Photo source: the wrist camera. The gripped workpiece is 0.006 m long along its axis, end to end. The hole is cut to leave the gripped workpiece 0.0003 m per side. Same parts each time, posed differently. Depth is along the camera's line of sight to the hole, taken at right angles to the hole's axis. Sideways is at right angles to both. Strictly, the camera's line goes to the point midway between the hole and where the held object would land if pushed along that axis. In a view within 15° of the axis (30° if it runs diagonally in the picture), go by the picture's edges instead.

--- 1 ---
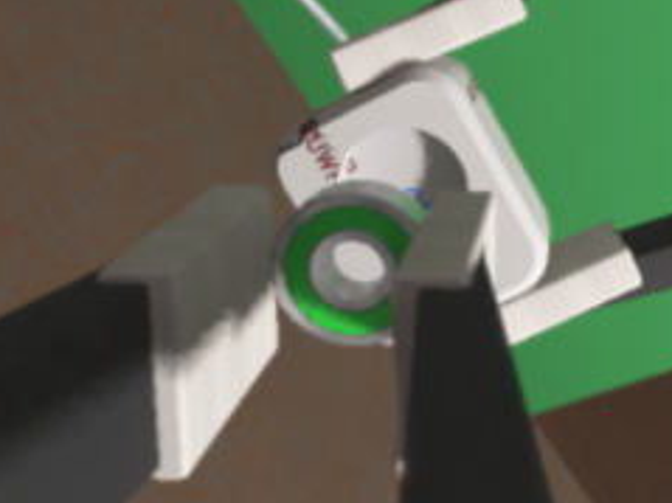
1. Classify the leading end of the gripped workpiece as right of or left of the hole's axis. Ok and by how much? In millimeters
0 mm

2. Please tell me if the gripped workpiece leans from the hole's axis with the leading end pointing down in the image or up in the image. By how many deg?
0.0°

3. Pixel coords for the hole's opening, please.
(403, 190)

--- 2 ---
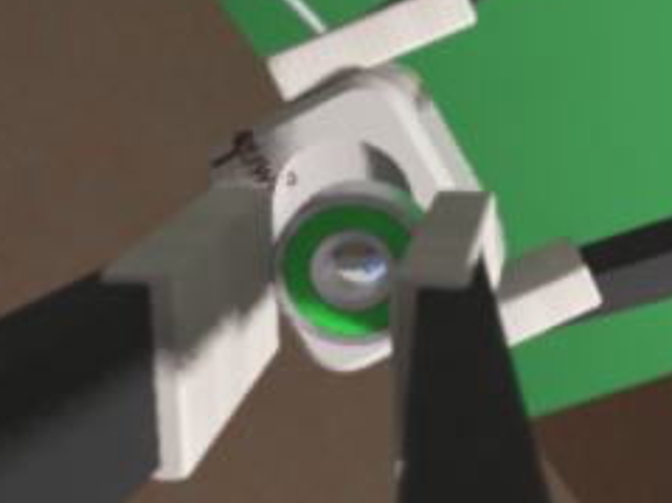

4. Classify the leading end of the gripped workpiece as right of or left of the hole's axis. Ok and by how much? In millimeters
right, 7 mm

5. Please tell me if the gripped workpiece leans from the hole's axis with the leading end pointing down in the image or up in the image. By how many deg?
down, 0.7°

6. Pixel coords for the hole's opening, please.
(344, 205)

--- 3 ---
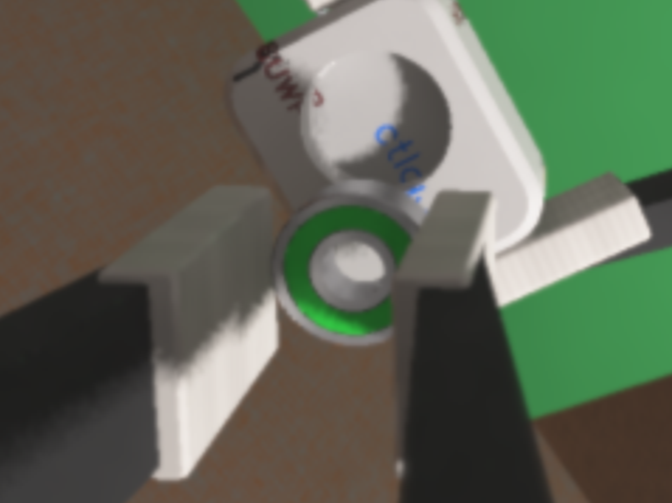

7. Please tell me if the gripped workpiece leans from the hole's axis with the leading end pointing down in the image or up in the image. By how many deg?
up, 0.6°

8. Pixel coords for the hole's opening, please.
(376, 124)

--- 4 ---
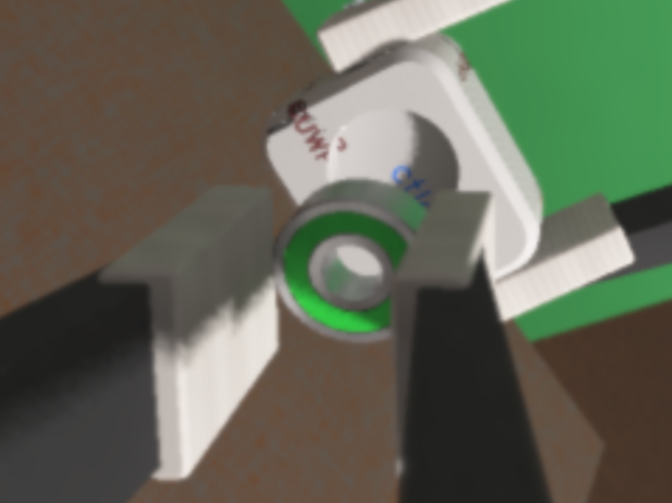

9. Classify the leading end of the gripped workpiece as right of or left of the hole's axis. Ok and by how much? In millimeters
right, 2 mm

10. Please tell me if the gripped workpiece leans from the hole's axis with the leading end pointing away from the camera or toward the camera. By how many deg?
toward, 5.2°

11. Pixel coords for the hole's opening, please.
(393, 171)
